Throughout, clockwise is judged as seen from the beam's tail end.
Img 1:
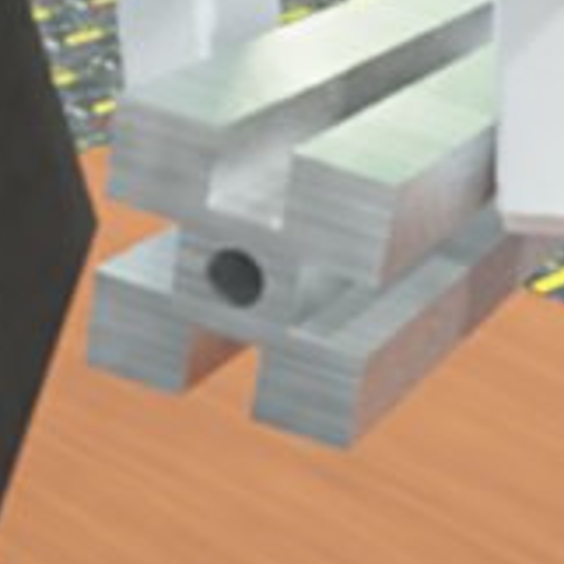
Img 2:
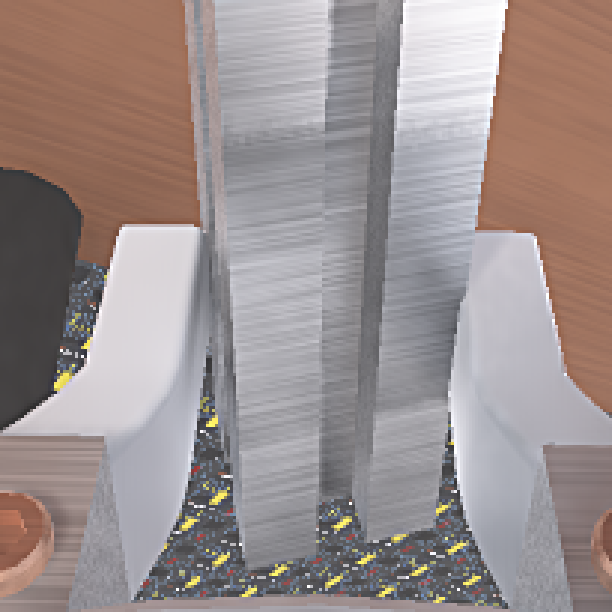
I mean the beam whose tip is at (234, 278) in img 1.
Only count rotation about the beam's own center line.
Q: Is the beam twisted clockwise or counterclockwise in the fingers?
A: Counterclockwise
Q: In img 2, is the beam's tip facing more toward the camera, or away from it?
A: Away
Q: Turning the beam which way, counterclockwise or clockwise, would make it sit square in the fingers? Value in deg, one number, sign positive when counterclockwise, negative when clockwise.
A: -15
